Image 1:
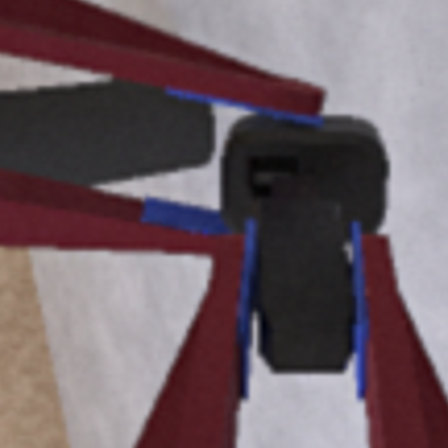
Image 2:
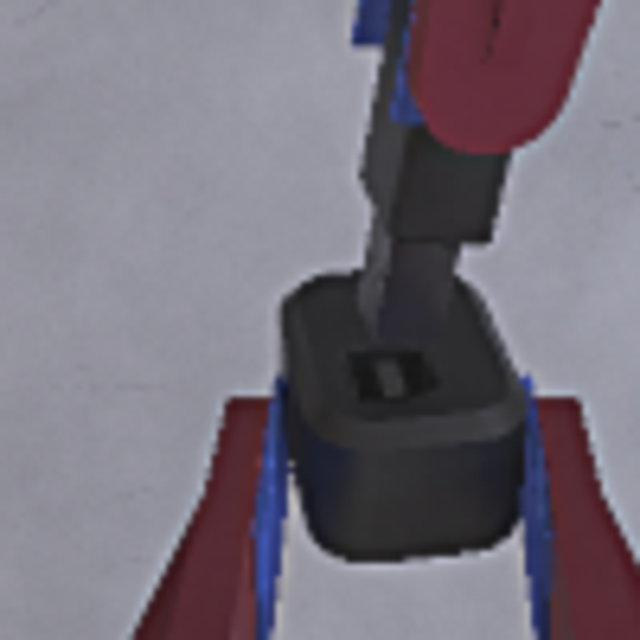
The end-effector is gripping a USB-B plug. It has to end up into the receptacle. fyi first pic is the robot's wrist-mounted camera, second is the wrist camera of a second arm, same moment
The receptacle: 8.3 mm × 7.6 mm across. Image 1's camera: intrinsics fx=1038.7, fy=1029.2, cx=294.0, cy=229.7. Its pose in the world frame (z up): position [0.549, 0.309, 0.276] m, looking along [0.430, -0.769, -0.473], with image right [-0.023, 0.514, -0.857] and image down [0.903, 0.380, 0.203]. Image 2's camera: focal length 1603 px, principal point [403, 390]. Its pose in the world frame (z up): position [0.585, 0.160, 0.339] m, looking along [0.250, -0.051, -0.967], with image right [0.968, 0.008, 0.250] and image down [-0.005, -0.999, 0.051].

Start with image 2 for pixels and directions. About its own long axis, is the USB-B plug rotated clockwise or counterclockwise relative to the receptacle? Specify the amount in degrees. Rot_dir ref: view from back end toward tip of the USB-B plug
Counterclockwise, 1°
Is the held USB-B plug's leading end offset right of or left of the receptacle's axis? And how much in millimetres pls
Right, 0.8 mm
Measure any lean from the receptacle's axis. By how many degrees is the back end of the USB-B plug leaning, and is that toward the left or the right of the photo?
9°, toward the right.
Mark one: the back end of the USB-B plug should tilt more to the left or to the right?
left
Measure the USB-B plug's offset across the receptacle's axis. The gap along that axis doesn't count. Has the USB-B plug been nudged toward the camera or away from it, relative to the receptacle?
Away from it
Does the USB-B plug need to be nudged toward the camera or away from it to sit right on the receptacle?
Toward it
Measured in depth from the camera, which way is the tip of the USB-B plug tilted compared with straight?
Toward the camera
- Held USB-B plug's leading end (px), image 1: [292, 192]
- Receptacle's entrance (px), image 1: [272, 178]
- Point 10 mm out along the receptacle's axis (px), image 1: [271, 194]
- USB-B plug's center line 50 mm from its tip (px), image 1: [309, 350]
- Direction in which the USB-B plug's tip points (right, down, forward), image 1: [-0.05, -0.49, 0.87]
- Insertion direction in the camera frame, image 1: [0.00, -0.32, 0.95]
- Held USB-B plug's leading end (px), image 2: [399, 323]
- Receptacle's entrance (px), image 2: [390, 372]
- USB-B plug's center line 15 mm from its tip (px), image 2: [428, 185]
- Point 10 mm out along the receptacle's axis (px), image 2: [392, 284]
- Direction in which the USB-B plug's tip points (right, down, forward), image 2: [-0.18, 0.86, 0.48]
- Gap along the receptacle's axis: 3.1 mm
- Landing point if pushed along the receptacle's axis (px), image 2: [398, 349]
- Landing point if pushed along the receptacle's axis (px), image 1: [292, 187]
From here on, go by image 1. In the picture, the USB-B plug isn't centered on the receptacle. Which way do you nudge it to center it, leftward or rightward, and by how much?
Leftward, 3.8 mm
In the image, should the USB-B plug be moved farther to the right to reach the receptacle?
No
